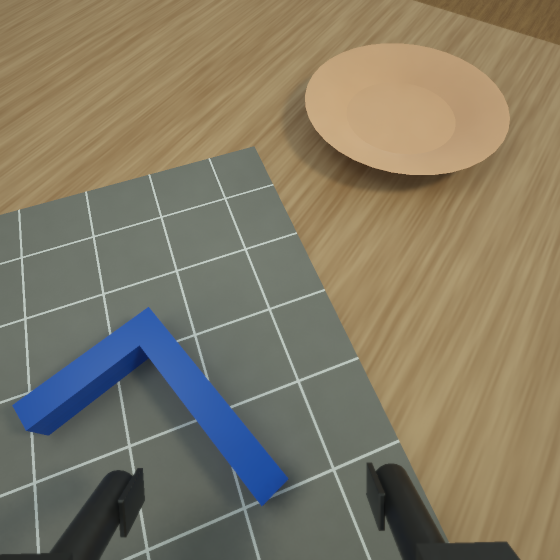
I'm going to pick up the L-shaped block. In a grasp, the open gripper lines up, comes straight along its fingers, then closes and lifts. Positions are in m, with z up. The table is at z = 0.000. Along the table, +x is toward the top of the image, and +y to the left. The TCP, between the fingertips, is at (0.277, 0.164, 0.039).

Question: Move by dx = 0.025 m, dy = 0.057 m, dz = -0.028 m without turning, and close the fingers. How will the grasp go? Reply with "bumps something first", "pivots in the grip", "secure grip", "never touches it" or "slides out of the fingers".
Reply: bumps something first

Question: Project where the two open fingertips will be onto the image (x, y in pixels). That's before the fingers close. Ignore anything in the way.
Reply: (48, 422) and (222, 418)

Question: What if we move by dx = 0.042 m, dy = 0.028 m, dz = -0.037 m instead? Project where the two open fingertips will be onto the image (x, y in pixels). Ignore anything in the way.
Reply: (125, 388) and (285, 384)
